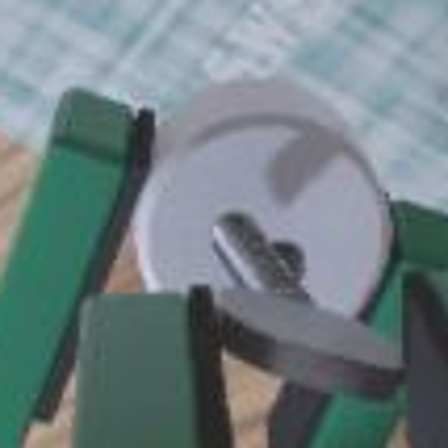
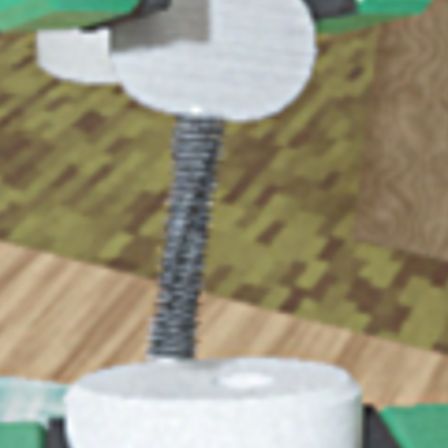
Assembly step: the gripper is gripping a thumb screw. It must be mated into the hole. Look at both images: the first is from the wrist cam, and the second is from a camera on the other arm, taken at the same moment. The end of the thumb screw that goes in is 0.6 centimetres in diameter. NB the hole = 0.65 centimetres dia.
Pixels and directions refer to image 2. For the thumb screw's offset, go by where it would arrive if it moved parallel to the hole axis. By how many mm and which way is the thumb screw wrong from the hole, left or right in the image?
7.3 mm left

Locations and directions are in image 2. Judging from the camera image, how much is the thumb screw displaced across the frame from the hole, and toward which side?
7.3 mm toward the left

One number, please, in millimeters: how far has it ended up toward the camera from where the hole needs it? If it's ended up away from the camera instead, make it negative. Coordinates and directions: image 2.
-1.9 mm

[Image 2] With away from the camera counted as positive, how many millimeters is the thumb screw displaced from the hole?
1.9 mm

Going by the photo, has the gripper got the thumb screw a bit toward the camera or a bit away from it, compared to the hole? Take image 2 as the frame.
A bit away from the camera, 1.9 mm.

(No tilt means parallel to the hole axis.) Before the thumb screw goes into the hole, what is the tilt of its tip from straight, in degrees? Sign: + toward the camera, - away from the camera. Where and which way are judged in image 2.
+3.6°

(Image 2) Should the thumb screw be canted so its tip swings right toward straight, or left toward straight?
Right

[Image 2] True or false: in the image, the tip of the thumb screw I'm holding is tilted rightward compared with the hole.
False

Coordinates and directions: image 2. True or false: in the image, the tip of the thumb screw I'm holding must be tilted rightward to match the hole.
True
